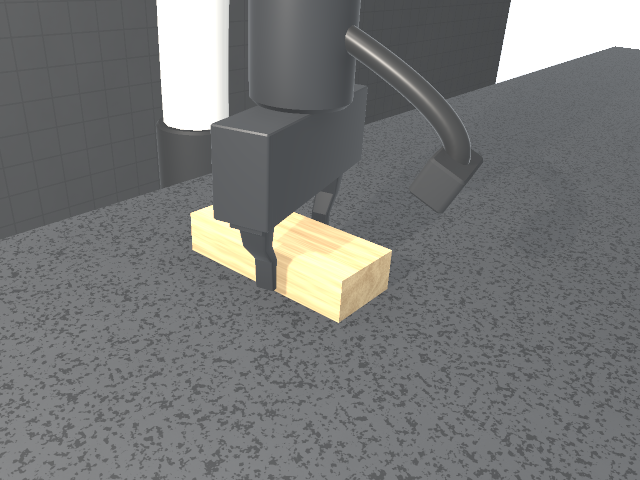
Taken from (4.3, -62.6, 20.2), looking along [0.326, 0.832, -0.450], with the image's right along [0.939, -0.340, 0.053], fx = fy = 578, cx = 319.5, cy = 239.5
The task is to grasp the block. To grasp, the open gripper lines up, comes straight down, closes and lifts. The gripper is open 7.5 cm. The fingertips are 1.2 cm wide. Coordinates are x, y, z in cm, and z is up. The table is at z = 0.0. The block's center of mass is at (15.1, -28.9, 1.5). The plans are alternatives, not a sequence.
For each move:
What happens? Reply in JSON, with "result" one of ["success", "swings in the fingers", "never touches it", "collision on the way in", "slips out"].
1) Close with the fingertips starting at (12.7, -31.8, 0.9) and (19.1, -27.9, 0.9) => {"result": "success"}
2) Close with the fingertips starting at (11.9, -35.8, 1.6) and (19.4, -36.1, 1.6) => {"result": "slips out"}
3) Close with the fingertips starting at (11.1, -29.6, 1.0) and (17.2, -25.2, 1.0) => {"result": "success"}
